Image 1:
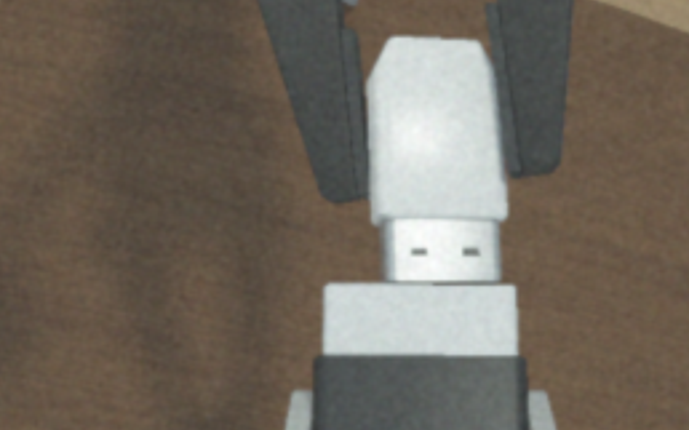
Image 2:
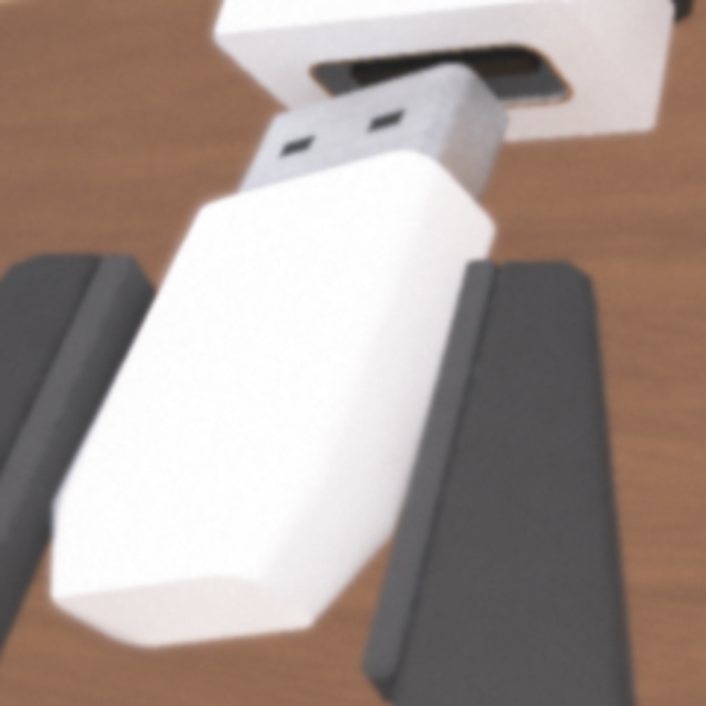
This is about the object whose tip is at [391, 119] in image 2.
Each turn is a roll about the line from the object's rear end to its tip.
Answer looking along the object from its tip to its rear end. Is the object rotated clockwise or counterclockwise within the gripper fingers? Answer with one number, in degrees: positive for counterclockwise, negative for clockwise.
-24
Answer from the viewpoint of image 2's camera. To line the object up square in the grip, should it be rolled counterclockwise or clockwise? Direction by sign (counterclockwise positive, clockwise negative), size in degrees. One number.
-24
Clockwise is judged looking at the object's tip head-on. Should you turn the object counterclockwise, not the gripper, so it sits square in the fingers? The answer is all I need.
yes
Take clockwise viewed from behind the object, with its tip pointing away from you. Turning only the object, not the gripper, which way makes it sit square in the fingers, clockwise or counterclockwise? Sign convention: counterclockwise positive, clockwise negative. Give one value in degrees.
-24
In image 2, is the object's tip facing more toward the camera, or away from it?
away
